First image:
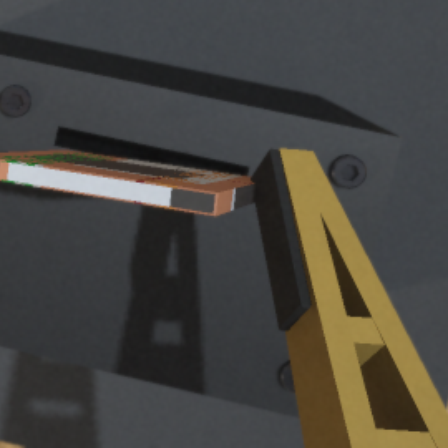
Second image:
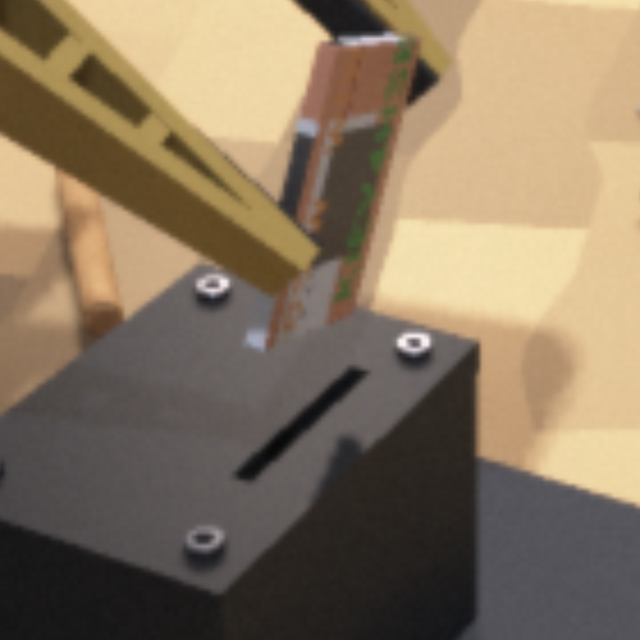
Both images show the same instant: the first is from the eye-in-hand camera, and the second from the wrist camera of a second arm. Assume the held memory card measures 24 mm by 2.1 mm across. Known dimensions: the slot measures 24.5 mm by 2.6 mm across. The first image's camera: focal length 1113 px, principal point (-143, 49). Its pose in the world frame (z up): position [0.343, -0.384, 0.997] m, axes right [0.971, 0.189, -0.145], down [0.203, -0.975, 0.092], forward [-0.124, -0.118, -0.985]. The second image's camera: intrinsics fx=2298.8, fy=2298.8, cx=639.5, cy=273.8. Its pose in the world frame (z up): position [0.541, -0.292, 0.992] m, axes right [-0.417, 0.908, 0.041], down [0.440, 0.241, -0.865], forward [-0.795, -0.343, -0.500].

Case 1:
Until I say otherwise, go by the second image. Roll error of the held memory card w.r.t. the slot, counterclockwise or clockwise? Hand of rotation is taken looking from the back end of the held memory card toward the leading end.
Counterclockwise

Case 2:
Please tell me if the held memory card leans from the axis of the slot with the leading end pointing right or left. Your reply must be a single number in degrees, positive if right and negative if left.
-15

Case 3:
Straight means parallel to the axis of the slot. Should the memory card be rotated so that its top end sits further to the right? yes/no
no

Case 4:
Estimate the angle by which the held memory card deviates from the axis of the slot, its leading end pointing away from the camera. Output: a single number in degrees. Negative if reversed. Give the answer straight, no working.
-16

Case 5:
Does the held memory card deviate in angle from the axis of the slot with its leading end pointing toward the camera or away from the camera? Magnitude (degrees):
Toward, 16°

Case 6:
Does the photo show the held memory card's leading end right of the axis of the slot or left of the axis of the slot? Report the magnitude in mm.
Right, 0.2 mm

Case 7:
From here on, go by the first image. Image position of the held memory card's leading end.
(162, 172)

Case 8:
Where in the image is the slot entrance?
(150, 156)

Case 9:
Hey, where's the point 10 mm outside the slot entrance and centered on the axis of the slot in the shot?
(160, 171)

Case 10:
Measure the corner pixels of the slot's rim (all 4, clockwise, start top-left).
(58, 126), (249, 166), (244, 186), (54, 145)

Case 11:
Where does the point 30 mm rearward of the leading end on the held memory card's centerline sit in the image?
(90, 182)

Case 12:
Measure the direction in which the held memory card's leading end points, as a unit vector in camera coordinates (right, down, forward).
[0.47, 0.07, 0.88]

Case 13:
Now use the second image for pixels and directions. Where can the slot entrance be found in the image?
(302, 422)

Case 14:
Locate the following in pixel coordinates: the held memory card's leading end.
(301, 329)

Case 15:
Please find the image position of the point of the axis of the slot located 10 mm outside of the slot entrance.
(299, 344)

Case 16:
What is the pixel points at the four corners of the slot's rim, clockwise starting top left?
(229, 476), (350, 366), (370, 371), (251, 483)

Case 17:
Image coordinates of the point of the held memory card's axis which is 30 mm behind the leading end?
(368, 58)

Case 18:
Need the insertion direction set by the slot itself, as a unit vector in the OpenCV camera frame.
[-0.04, 0.87, 0.50]

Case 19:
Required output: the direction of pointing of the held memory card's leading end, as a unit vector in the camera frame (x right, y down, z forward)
[-0.26, 0.94, 0.21]

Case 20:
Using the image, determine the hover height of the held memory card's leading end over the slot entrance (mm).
11.8 mm

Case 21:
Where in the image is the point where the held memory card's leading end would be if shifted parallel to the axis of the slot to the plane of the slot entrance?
(304, 422)

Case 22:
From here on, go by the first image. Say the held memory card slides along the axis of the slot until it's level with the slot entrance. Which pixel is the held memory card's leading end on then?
(150, 154)
